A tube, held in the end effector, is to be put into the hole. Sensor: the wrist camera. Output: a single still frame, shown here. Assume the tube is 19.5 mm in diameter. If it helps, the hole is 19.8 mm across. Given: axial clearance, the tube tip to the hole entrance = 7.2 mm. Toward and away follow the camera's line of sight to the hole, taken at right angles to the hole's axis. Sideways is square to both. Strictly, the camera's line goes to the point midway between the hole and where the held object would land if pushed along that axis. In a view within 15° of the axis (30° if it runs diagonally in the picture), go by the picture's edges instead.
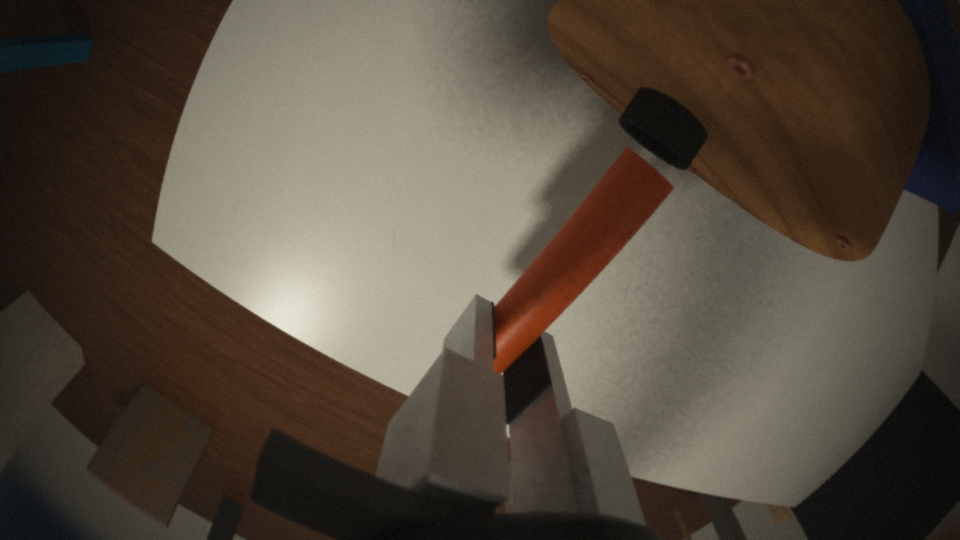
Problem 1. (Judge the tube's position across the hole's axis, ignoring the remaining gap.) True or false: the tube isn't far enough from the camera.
True
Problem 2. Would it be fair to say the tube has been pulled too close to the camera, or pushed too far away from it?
pulled
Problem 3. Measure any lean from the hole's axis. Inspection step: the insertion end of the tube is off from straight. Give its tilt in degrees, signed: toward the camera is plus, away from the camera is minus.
5°
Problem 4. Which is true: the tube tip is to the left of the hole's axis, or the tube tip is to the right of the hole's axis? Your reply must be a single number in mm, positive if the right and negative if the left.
3.5
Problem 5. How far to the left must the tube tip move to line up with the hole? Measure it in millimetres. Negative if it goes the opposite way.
3.5
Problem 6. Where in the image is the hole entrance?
(652, 145)
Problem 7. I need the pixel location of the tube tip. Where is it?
(650, 167)
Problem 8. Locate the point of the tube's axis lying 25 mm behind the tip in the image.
(600, 227)
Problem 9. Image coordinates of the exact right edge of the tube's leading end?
(674, 188)
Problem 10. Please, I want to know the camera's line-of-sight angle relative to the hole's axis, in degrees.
79
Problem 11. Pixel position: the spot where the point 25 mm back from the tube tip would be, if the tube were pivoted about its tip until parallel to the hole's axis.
(604, 231)
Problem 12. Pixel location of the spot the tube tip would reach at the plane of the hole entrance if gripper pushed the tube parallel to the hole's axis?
(662, 149)
